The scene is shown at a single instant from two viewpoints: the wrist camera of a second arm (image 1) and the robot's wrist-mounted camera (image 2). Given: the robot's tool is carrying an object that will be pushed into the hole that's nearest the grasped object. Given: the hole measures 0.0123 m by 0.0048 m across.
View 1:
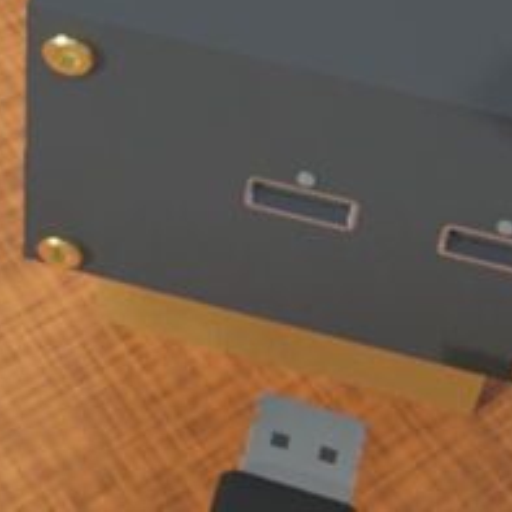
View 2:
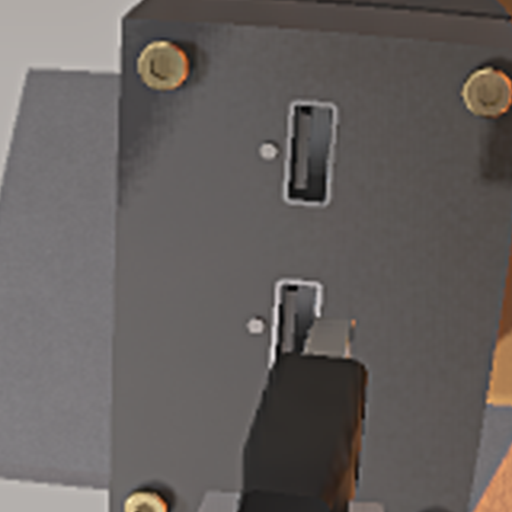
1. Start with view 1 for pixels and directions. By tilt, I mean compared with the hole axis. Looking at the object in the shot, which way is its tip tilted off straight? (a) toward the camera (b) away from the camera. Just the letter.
b

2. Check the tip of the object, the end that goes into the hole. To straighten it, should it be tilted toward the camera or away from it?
Toward the camera

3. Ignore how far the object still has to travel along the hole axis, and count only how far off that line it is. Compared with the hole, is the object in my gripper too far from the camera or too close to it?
It's too far from the camera.

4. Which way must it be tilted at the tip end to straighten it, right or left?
left

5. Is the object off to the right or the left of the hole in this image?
The right

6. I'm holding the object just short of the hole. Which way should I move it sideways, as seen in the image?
Left.

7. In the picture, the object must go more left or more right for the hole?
More left
